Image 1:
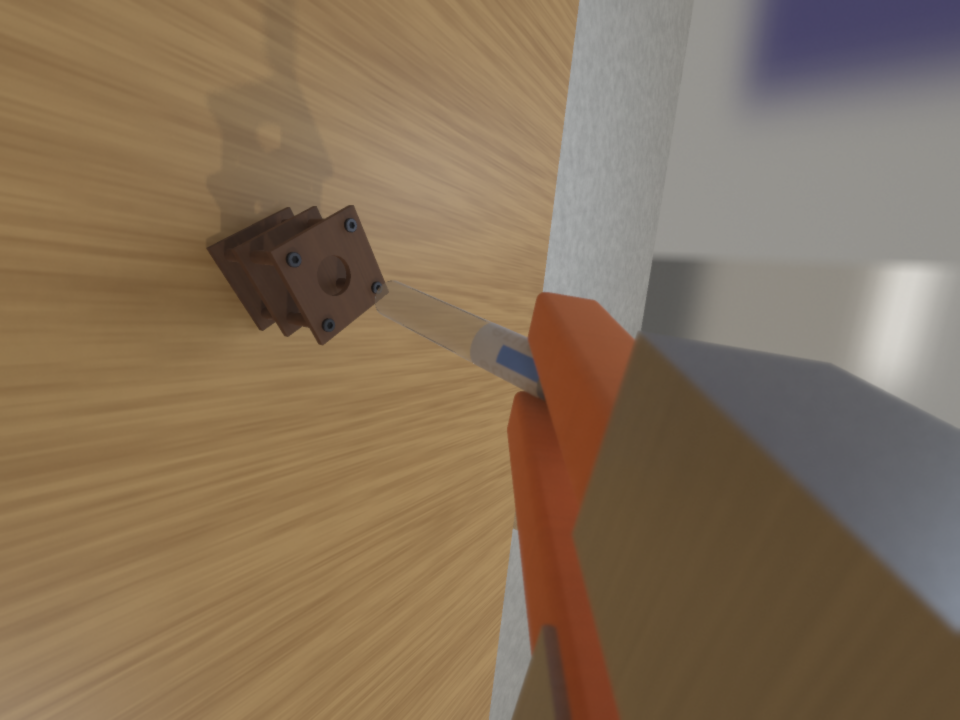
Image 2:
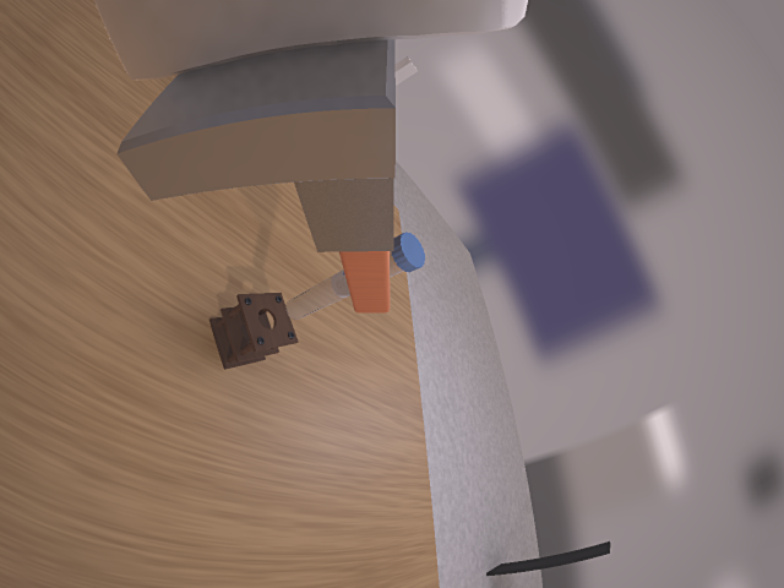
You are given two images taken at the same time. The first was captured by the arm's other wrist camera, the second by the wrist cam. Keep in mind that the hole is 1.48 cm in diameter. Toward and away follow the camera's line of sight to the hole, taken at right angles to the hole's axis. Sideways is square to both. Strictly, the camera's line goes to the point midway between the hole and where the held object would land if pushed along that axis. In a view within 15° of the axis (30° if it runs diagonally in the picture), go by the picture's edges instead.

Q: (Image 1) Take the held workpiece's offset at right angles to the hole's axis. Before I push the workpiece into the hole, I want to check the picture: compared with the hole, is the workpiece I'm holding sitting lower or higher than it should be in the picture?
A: lower

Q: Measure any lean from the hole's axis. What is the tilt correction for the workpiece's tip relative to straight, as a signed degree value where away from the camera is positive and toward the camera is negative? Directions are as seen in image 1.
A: -6°

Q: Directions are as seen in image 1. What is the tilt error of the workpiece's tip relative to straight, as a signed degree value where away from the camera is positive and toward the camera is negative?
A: +6°

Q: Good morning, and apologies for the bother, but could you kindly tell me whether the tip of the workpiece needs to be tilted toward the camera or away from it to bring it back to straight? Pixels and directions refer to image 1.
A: Toward

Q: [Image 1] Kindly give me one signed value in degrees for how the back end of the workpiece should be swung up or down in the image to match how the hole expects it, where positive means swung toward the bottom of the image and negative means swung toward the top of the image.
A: -12°

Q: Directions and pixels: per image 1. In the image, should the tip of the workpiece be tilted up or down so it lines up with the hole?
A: down

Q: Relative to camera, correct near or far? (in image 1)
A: Near
